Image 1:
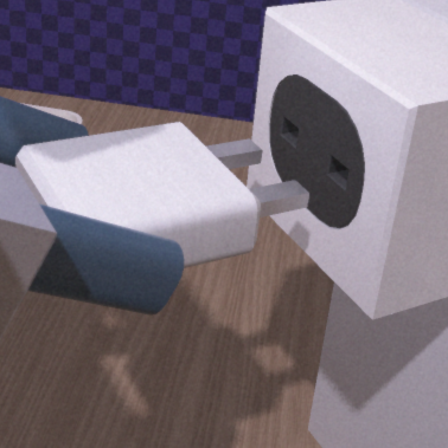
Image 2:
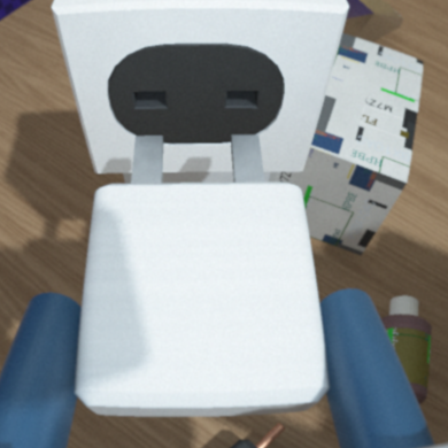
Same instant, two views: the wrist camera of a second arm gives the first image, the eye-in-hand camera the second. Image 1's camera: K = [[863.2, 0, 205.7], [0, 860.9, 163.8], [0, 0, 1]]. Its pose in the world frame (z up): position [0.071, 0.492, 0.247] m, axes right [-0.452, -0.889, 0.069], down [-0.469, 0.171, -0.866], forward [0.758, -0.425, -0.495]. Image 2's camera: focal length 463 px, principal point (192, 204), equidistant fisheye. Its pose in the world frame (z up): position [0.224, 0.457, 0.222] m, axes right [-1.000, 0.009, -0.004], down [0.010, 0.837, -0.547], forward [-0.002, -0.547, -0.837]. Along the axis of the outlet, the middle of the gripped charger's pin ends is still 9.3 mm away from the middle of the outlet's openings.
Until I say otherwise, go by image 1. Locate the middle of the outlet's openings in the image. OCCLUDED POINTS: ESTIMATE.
(312, 151)

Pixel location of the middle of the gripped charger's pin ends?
(278, 171)

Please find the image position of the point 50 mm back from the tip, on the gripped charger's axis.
(86, 207)

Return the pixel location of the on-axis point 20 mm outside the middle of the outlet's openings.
(242, 164)

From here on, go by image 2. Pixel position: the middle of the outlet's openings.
(196, 99)

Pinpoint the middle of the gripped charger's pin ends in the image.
(197, 139)

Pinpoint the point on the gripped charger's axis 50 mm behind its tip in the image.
(201, 354)

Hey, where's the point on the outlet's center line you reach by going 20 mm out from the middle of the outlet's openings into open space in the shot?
(197, 165)

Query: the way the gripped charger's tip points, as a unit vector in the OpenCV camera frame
[-0.01, -0.83, 0.56]

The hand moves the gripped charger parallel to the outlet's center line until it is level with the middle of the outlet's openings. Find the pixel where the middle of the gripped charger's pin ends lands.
(196, 110)

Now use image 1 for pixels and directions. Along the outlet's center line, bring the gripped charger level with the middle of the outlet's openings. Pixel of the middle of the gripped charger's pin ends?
(310, 164)

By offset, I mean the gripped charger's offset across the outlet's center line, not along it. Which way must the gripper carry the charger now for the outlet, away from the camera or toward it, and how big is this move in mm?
Toward the camera, 2.1 mm.

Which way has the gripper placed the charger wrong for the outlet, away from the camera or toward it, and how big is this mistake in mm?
Away from the camera, 2.1 mm.

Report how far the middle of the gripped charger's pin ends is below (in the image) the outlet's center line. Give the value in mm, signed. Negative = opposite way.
3.3

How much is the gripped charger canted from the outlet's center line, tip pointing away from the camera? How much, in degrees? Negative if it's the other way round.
0

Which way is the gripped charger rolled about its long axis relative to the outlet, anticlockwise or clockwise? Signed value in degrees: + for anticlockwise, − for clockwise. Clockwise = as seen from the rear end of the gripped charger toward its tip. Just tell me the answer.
0

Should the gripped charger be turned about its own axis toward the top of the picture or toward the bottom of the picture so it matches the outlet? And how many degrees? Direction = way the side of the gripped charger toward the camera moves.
0°

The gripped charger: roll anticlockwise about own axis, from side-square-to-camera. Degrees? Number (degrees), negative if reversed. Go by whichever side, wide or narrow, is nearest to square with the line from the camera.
-34
